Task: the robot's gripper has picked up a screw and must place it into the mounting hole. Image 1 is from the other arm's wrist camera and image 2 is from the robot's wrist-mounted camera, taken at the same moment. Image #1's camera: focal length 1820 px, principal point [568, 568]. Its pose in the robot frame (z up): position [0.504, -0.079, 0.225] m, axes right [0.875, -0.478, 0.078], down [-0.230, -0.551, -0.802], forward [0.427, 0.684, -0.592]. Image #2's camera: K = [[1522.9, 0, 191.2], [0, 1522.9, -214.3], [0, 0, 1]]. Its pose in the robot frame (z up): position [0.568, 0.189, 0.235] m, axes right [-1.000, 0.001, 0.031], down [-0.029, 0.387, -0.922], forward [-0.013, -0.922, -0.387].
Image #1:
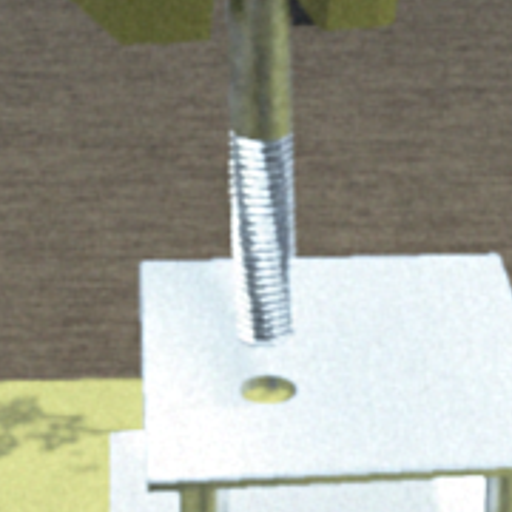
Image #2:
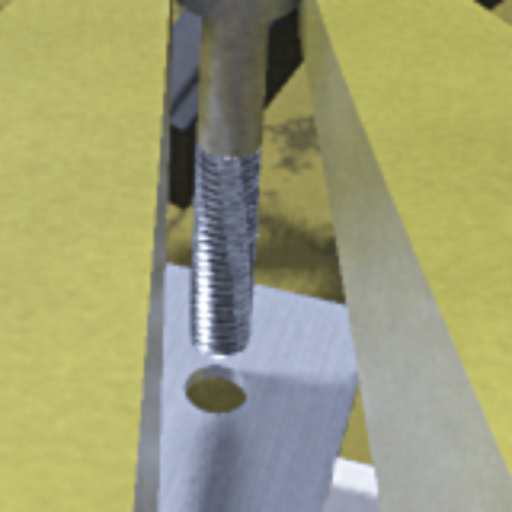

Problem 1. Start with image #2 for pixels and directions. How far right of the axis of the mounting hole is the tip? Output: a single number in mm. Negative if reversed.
0.0
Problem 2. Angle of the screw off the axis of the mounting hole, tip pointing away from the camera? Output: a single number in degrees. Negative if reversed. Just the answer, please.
0
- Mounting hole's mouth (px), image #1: [268, 389]
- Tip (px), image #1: [266, 335]
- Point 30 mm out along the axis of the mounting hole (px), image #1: [261, 117]
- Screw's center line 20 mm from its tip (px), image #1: [262, 153]
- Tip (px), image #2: [219, 337]
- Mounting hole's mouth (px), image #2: [216, 389]
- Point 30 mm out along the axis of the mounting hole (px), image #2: [229, 129]
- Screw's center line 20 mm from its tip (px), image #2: [228, 162]
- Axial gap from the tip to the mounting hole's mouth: 6.4 mm
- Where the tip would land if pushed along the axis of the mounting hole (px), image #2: [216, 389]
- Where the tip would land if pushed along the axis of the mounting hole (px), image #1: [267, 389]
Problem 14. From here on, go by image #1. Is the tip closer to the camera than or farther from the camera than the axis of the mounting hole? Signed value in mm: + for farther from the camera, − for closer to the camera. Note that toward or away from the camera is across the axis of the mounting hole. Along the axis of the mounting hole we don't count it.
0.0
